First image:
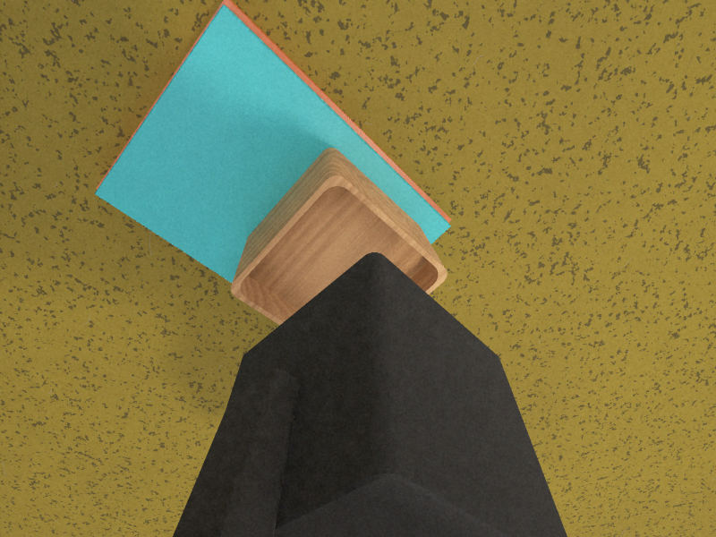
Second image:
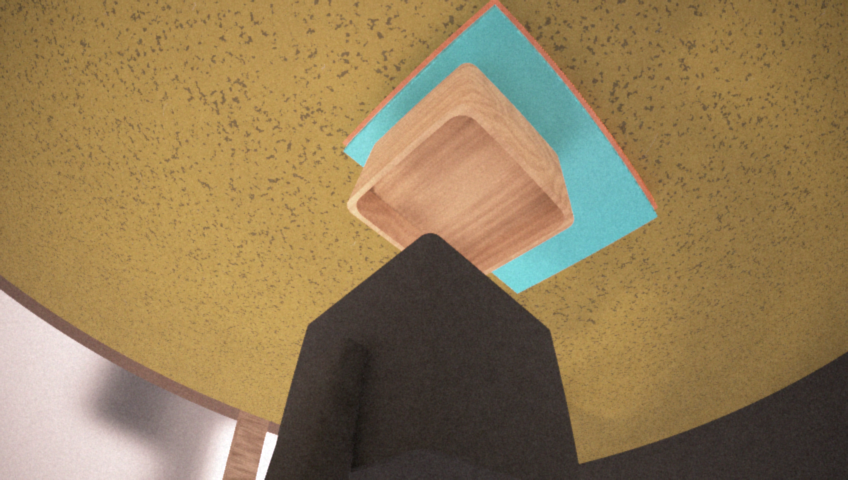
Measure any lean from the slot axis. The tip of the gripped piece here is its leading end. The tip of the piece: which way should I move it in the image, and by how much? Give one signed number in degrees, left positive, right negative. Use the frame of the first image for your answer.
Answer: 7°
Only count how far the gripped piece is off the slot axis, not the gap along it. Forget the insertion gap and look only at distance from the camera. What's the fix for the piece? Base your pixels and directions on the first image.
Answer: Move it away from the camera.
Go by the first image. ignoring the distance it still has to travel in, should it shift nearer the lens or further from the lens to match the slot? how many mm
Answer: further from the lens, 2.9 mm
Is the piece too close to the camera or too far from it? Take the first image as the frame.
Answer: Too close
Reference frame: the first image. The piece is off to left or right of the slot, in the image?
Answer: Right
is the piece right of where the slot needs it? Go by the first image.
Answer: yes
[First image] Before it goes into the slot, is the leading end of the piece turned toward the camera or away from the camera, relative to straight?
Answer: toward
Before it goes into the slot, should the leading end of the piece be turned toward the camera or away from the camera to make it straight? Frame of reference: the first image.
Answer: away
